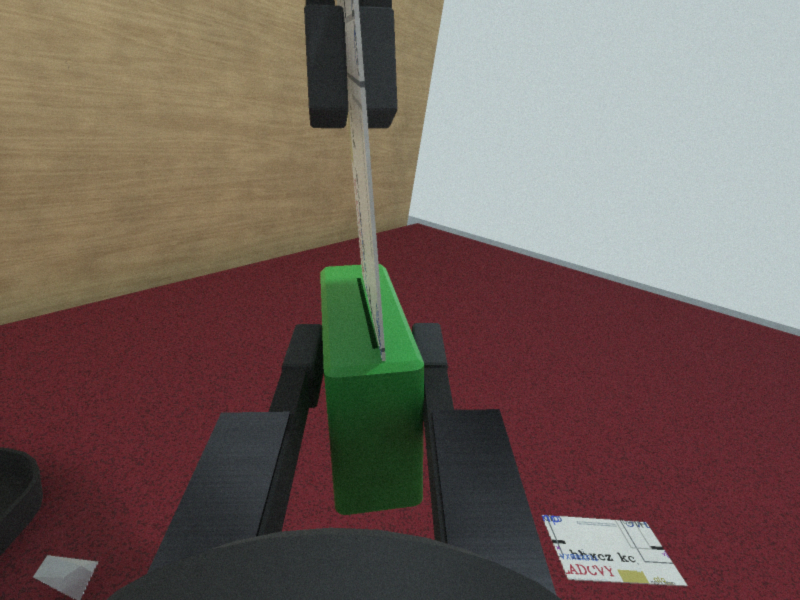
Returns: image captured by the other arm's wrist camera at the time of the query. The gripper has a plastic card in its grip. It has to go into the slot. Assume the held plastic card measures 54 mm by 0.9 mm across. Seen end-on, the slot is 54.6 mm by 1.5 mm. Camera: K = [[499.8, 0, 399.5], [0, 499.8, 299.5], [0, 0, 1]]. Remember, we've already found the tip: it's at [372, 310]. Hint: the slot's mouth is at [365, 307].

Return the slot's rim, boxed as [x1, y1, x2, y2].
[356, 278, 378, 347]

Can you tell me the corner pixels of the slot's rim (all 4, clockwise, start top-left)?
[356, 278], [360, 278], [378, 347], [372, 347]

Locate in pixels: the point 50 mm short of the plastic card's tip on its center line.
[357, 137]

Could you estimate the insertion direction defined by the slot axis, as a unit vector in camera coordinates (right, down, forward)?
[0.01, 0.92, 0.39]

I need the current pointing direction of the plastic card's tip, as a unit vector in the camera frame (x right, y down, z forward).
[0.05, 0.88, 0.46]

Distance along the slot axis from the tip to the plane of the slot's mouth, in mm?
2.2 mm

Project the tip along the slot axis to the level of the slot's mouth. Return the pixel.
[372, 317]

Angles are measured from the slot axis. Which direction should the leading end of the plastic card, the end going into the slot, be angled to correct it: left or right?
left

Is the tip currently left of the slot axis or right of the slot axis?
right

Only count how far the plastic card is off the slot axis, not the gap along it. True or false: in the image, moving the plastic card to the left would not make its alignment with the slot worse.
True

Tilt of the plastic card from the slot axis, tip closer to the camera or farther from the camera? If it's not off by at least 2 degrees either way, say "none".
farther

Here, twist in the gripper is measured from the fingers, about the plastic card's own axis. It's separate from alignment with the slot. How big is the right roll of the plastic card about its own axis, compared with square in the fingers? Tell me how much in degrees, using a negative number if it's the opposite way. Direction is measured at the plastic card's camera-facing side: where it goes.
0

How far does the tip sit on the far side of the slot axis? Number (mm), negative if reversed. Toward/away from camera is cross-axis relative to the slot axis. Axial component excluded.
-7.6

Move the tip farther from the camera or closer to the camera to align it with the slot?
farther
